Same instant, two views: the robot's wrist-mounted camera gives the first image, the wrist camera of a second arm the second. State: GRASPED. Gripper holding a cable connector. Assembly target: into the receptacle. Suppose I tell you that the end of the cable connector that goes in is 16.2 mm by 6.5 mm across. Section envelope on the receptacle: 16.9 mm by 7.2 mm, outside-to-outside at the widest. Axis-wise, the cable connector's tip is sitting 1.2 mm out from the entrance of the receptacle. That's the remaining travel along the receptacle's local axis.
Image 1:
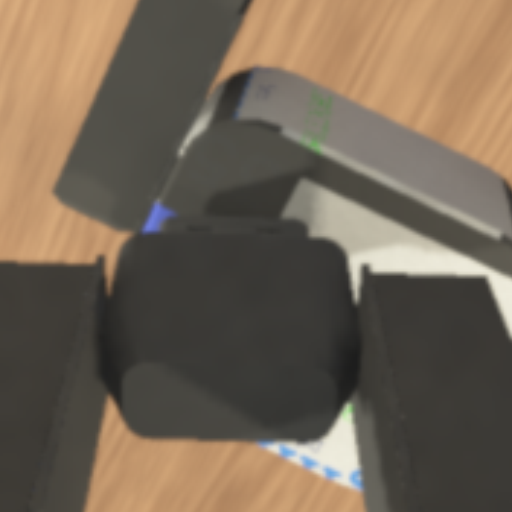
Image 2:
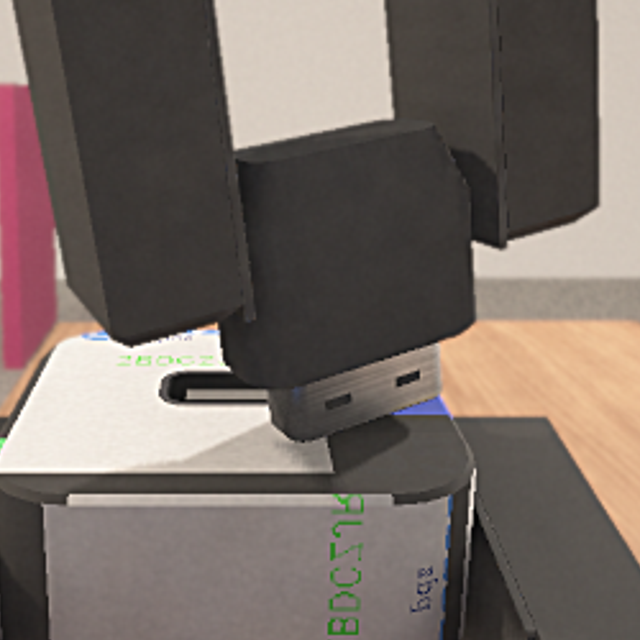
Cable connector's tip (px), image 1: [233, 242]
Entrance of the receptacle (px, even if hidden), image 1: [288, 323]
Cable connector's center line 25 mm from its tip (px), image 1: [229, 402]
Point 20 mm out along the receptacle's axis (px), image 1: [267, 451]
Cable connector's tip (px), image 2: [357, 406]
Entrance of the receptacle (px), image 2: [250, 387]
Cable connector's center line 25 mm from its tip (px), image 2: [331, 141]
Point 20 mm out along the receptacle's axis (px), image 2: [251, 192]
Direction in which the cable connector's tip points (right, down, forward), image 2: [0.13, 0.95, 0.27]
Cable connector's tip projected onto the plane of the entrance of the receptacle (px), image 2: [357, 418]
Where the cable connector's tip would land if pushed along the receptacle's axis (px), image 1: [235, 236]

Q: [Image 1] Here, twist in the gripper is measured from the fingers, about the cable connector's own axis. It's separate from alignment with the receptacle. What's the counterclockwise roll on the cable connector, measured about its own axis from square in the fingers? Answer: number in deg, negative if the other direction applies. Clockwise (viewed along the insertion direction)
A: 0

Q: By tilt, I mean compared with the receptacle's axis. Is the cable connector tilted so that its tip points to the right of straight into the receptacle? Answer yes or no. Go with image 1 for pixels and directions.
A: no

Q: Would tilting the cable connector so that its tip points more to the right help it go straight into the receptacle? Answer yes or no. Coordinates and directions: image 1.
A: yes

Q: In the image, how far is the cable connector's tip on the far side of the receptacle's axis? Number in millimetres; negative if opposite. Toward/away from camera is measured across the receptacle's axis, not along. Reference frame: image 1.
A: -9.1

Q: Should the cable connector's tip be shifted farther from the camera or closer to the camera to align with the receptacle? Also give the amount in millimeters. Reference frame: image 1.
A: Farther, 9.1 mm

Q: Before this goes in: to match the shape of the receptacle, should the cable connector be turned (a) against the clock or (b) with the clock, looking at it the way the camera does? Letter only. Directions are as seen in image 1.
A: b

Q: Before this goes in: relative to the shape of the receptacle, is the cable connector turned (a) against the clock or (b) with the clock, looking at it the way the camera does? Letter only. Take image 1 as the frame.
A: a

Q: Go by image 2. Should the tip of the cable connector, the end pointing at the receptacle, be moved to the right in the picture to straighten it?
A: No
